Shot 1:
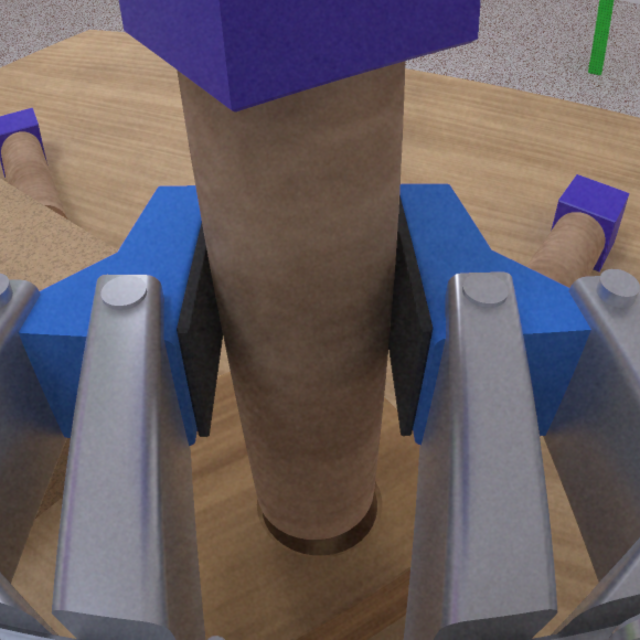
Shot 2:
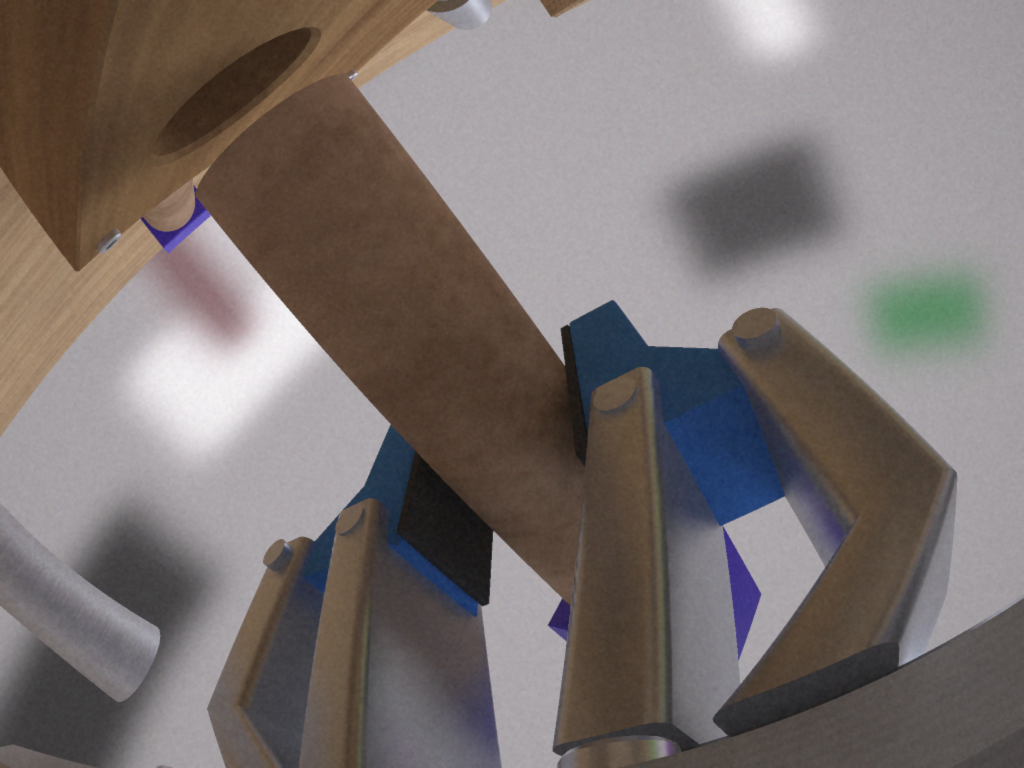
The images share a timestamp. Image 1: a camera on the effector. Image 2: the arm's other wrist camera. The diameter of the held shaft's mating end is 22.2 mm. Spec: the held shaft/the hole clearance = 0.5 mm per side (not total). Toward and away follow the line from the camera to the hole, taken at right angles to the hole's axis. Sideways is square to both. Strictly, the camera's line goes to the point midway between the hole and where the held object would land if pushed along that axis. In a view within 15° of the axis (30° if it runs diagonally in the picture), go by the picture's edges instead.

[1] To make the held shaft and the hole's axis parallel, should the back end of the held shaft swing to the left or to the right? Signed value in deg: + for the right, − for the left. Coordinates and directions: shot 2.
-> -1
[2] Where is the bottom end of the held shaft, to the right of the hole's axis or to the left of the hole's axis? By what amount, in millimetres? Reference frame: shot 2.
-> Right, 0.6 mm
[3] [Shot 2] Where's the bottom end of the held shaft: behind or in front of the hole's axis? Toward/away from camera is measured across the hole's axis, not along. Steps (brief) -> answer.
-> Shot 2: tip at (272, 136), hole at (235, 96)
Shot 1: tip at (315, 487), hole at (319, 502)
Let g be the gap along the axis, d the offset away from shot 2's camera, and s the offset to the right in shot 2
s ≈ 0.6 mm
In shot 2 it looks 6.6 mm out along the axis: 0.97 g + 0.24 d = 6.6
In shot 1 it looks 2.9 mm out along the axis: 0.5 g + 0.81 d + 0.32 s = 2.9
Solving: g = 7.1 mm, d = -1.0 mm
So: In front
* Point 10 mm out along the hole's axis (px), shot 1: (320, 476)
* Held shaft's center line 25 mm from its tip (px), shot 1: (311, 413)
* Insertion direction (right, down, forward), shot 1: [0.02, 0.84, 0.55]
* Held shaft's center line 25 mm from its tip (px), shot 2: (401, 297)
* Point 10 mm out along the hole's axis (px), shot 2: (283, 159)
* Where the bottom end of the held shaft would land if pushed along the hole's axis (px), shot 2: (238, 91)
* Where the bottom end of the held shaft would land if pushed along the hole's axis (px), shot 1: (314, 505)
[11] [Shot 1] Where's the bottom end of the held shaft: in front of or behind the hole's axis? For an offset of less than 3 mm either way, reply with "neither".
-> neither
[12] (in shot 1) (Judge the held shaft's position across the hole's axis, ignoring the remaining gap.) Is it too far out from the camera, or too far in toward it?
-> Too far in toward the camera, 0.6 mm.
